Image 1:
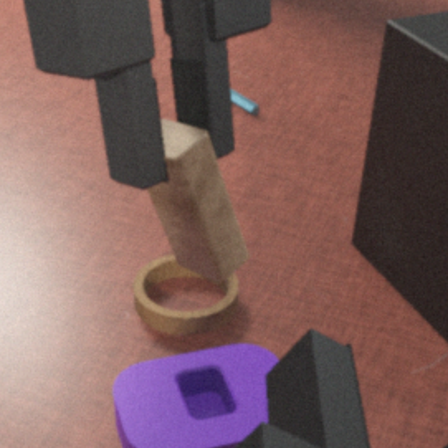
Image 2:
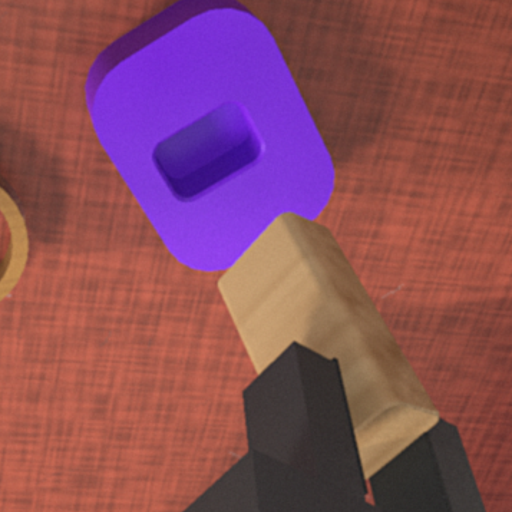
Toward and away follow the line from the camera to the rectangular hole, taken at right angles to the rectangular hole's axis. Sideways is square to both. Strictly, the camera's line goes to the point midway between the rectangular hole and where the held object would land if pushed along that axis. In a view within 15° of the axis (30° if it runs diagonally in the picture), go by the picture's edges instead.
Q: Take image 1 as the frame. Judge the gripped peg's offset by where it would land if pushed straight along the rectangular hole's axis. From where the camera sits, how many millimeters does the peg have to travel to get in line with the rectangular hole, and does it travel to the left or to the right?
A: 1.0 mm, to the left

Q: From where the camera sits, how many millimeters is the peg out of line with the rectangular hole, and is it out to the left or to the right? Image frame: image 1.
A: 1.0 mm, to the right

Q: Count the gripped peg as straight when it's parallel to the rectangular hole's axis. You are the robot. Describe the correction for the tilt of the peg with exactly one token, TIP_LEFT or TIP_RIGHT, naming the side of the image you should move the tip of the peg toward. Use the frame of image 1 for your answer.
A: TIP_LEFT

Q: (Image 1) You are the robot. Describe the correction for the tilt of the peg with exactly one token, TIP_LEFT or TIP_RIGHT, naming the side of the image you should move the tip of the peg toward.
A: TIP_LEFT

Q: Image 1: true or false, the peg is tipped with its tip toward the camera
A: false

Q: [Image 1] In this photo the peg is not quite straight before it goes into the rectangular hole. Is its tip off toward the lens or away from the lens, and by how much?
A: Away from the lens, 4°

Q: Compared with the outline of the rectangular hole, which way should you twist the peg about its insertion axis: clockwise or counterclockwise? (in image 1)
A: Twist it clockwise.
